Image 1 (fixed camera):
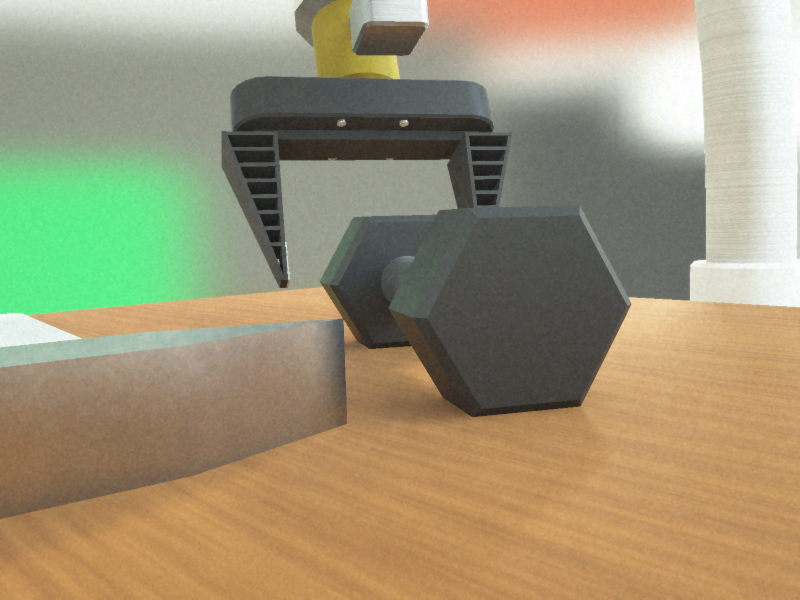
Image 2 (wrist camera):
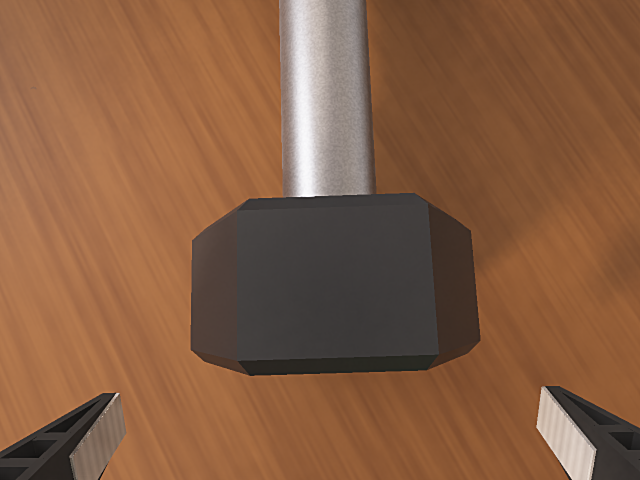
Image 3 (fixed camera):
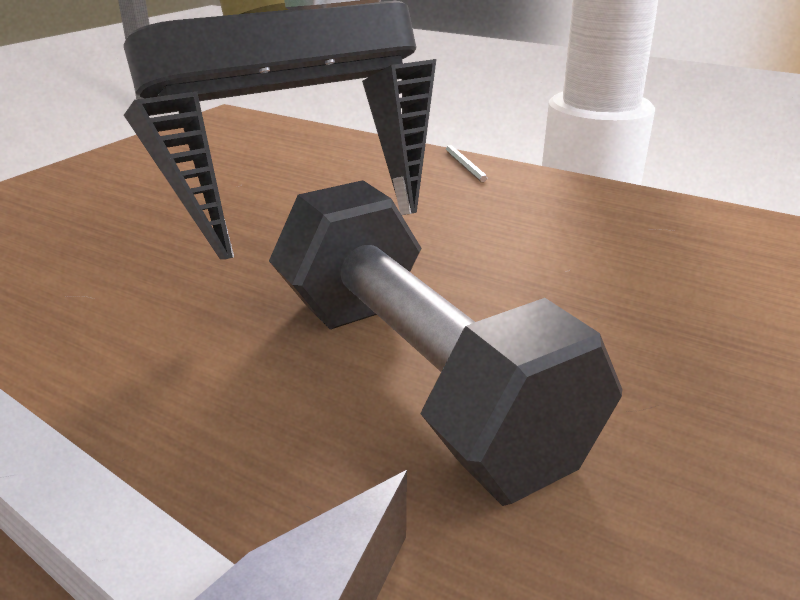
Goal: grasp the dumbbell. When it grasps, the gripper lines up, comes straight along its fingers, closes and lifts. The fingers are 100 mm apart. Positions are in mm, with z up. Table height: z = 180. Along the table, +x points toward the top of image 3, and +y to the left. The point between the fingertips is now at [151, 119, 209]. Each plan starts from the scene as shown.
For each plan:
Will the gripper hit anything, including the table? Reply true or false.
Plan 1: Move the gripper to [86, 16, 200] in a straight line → true
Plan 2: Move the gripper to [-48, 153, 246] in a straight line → true
